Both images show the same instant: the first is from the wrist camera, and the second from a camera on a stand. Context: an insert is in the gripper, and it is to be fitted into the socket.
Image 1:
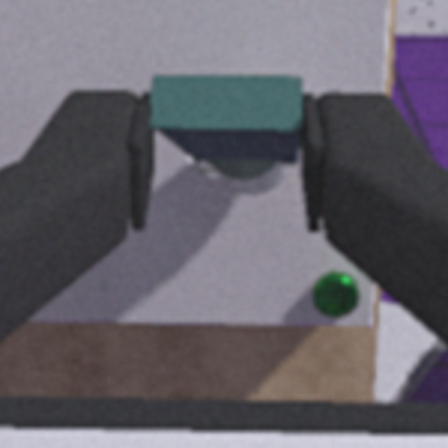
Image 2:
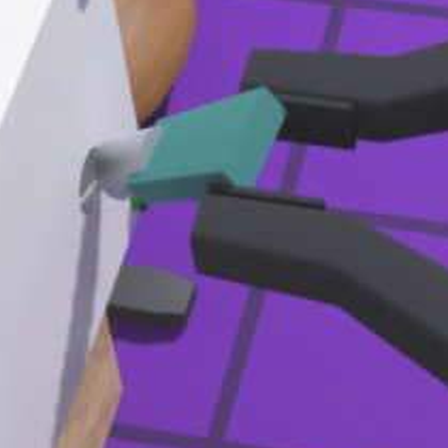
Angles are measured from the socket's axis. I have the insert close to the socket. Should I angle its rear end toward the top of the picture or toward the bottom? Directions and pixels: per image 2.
Bottom
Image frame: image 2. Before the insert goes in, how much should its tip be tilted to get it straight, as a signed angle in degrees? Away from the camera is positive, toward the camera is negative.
-31°
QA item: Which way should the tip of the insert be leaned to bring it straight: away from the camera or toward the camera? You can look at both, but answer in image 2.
The tip should be leaned 31° toward the camera.
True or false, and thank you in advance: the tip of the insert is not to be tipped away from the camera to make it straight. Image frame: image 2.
True
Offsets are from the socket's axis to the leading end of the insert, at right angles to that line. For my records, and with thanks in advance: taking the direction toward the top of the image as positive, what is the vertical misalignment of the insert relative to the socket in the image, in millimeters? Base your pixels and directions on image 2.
+2 mm
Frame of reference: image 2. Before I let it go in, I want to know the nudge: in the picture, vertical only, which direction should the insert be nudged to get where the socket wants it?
Down
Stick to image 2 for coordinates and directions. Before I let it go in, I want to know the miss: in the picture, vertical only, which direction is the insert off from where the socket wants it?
Up
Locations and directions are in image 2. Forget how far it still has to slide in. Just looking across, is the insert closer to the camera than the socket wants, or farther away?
farther away
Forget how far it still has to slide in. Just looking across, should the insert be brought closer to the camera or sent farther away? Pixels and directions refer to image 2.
closer
